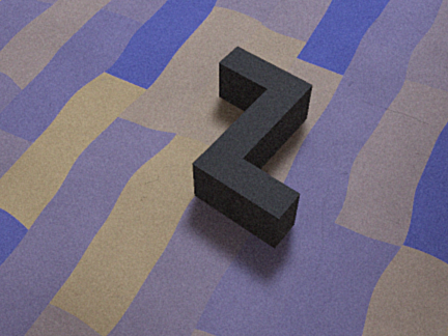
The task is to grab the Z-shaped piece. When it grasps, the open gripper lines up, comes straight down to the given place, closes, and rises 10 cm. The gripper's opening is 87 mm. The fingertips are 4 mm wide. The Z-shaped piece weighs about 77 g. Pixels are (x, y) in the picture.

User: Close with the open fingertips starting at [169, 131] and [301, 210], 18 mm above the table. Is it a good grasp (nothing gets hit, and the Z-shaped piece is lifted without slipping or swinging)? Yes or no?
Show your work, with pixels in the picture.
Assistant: Way in: clear.
The fingers overlap it by 11 mm from their tips.
Width at the pads: 54 mm
Once gripped, the pads press on it head-on.
Weight: about 77 g
Center of mass: [254, 139], 33 mm horizontally from the middle of where it's gripped
The pads can hold that.
Answer: Yes
